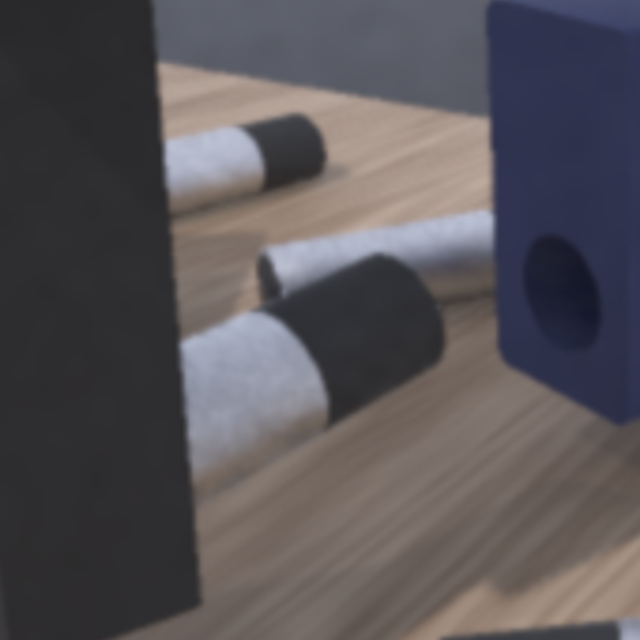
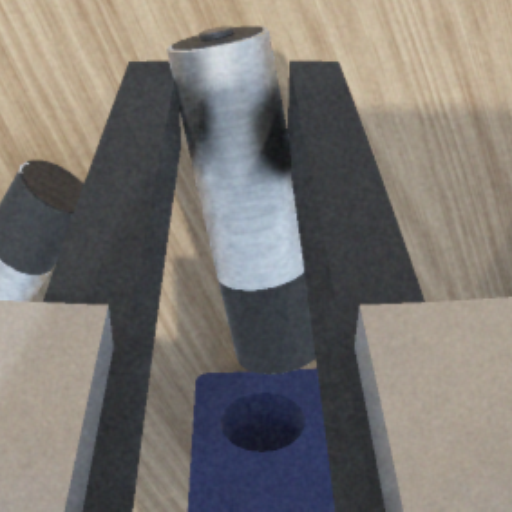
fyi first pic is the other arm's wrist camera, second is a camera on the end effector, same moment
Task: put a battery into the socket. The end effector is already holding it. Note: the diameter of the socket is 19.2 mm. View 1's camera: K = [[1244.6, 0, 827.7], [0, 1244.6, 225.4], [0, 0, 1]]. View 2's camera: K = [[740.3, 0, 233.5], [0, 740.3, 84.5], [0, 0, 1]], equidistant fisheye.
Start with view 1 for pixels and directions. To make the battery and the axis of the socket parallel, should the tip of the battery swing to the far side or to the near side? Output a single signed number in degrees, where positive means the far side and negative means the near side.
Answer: -4
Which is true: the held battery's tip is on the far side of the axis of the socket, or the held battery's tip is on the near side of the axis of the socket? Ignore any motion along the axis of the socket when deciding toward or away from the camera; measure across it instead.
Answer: far side
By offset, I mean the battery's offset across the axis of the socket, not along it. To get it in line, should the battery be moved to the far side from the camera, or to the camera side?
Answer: To the camera side, 2.3 mm.
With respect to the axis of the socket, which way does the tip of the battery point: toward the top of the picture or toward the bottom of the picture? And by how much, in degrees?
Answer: up, 10 deg
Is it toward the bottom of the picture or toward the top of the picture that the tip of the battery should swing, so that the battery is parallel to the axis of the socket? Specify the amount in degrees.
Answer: down, 10 deg
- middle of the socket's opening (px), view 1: (561,294)
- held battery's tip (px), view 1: (402,311)
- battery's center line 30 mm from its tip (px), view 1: (206,415)
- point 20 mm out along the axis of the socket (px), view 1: (446,331)
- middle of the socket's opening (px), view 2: (262,421)
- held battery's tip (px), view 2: (280,349)
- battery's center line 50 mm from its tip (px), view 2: (233,117)
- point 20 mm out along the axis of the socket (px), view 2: (260,356)
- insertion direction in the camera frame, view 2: [0.04, 0.94, 0.34]
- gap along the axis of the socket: 24.4 mm
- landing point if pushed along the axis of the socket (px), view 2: (281,429)
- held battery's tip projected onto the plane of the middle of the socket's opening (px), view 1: (544,269)
